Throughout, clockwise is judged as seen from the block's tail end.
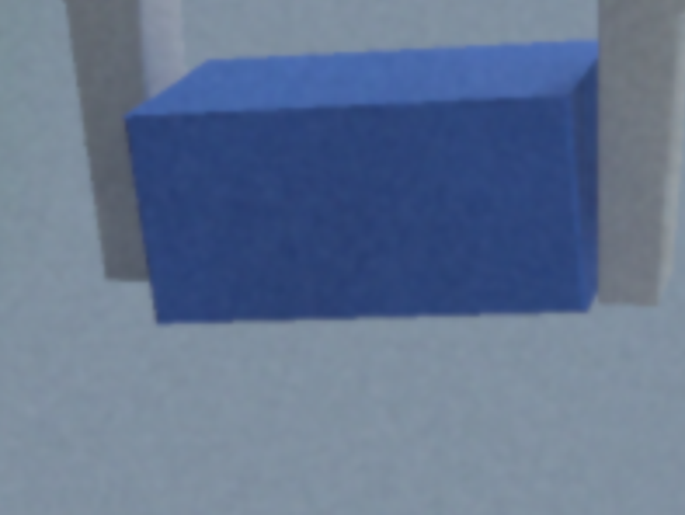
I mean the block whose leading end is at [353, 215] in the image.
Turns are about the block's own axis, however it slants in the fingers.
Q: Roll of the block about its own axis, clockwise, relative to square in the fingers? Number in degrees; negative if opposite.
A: 4.5

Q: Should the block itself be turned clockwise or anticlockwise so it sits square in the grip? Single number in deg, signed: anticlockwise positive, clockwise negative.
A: 4.5

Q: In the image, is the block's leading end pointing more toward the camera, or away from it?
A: toward
